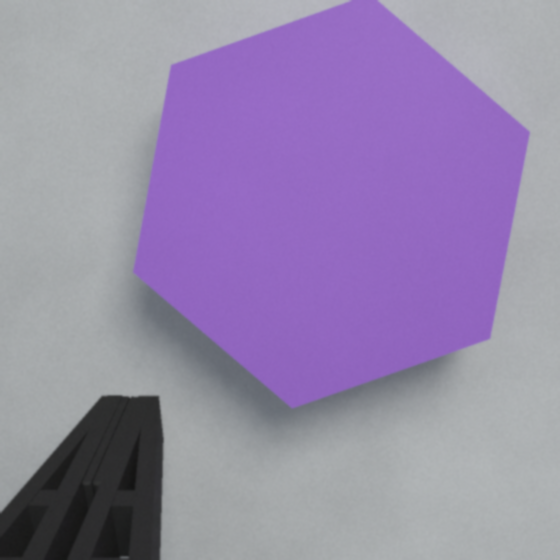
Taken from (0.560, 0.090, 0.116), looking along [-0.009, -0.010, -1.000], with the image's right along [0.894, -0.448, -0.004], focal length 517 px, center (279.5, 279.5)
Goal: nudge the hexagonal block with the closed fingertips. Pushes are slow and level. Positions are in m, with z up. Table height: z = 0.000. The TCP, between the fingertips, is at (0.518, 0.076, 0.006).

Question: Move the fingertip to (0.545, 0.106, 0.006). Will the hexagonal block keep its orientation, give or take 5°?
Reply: No.

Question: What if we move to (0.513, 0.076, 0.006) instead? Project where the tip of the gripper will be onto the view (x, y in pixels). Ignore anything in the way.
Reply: (114, 426)
